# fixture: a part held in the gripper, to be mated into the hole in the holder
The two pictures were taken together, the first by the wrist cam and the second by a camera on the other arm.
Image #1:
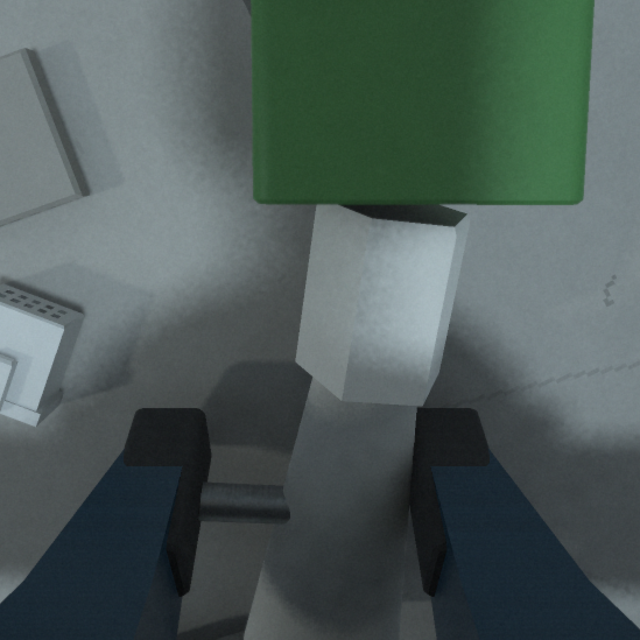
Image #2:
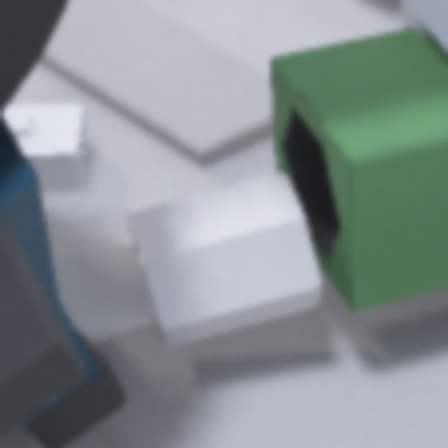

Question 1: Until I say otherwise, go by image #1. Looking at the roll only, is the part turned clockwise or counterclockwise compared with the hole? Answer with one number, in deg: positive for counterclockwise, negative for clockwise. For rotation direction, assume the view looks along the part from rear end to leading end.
-7
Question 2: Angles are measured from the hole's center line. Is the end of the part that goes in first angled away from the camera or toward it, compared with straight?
toward
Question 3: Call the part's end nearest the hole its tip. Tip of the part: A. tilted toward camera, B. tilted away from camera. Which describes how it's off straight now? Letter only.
A
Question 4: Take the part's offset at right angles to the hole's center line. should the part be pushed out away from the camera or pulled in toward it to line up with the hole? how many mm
pulled in toward the camera, 8 mm
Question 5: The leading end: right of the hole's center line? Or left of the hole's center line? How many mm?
0 mm
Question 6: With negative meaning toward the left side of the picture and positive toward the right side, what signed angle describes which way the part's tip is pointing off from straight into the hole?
+8°
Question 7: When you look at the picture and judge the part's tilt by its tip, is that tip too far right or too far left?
The tip is too far right.
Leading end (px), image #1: [395, 206]
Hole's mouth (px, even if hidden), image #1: [398, 195]
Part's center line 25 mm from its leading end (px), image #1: [363, 397]
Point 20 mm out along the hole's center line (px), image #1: [394, 384]
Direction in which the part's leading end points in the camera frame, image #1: [0.13, -0.96, -0.24]
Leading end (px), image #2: [303, 238]
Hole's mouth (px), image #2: [310, 184]
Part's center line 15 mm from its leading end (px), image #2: [189, 269]
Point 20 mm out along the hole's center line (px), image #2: [159, 220]
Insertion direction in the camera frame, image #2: [0.88, -0.27, 0.40]
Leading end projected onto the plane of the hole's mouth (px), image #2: [315, 235]
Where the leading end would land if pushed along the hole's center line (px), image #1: [396, 191]
